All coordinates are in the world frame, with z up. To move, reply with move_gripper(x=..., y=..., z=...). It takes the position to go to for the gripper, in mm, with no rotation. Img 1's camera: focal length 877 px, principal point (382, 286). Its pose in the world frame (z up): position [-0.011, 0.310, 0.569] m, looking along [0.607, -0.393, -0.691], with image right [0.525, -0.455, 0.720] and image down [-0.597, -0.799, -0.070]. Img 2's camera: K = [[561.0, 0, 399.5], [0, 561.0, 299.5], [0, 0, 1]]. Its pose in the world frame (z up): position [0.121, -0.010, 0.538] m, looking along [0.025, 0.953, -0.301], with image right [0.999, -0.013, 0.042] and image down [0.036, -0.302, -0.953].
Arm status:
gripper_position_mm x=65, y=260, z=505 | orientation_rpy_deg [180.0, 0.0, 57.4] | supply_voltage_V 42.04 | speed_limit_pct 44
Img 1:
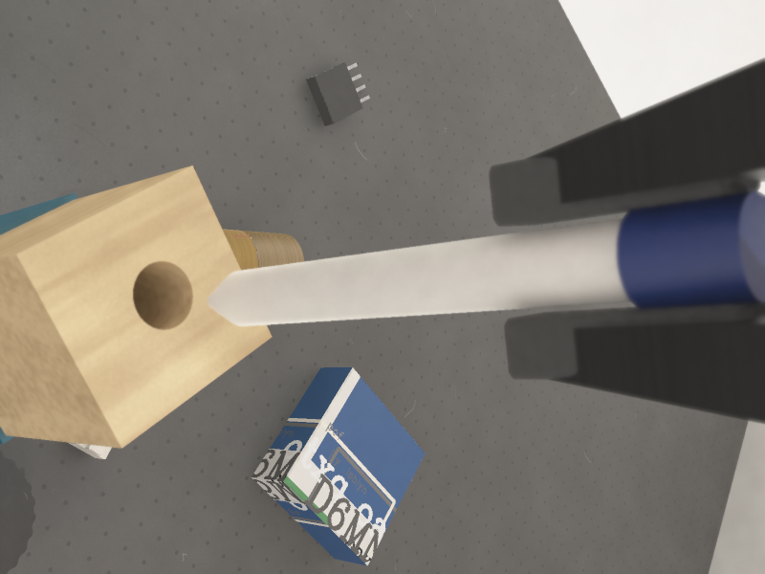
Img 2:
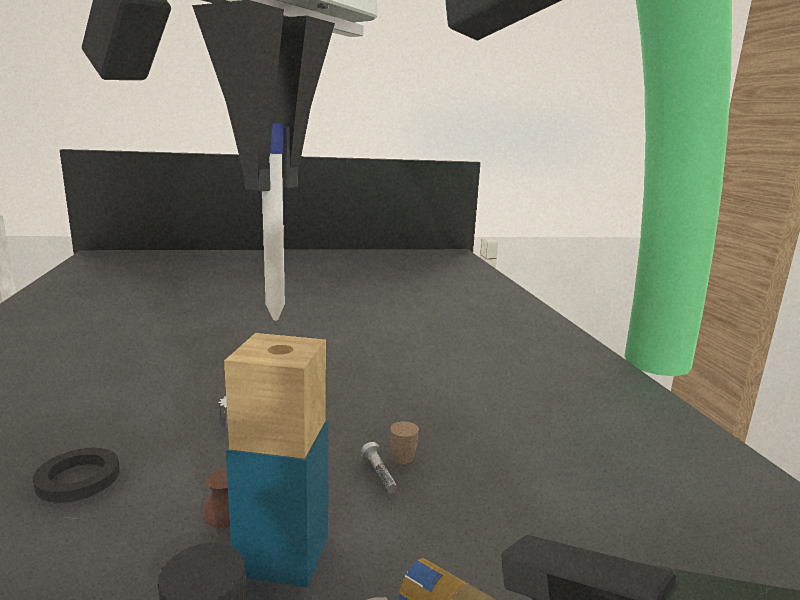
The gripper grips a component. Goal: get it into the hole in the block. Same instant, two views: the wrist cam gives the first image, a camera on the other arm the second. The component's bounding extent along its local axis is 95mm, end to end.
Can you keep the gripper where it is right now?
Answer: move_gripper(x=65, y=260, z=505)
